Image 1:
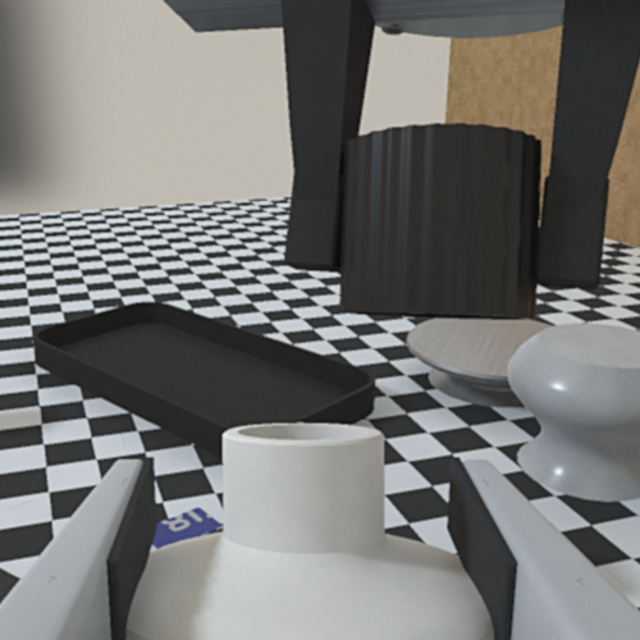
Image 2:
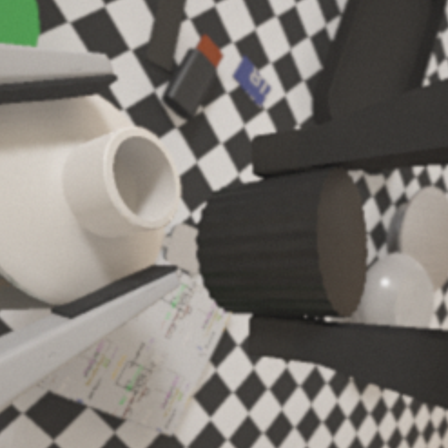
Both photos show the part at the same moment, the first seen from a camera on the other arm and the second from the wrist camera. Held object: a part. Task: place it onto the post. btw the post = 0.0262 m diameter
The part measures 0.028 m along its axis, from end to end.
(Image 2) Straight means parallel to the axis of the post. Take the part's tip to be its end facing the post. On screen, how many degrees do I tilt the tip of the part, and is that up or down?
2°, down
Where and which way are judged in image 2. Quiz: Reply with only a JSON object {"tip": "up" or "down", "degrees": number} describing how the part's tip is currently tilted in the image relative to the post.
{"tip": "up", "degrees": 2}
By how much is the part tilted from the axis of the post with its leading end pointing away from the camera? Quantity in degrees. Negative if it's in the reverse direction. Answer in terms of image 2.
0
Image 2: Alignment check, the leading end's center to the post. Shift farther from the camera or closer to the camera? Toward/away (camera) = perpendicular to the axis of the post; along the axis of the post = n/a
closer
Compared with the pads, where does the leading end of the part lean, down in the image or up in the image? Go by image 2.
down
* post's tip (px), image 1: (303, 431)
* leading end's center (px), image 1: (434, 315)
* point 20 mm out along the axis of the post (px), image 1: (302, 309)
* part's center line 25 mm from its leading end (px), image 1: (440, 166)
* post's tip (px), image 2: (146, 178)
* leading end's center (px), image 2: (236, 250)
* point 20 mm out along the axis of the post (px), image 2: (208, 161)
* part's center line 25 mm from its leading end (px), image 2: (332, 243)
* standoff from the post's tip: 19 mm
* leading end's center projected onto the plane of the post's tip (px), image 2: (179, 257)
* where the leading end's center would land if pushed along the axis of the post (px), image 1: (435, 429)
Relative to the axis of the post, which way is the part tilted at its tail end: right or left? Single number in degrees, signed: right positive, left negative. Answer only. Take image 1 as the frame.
2
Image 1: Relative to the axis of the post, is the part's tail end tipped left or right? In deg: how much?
right, 2 deg
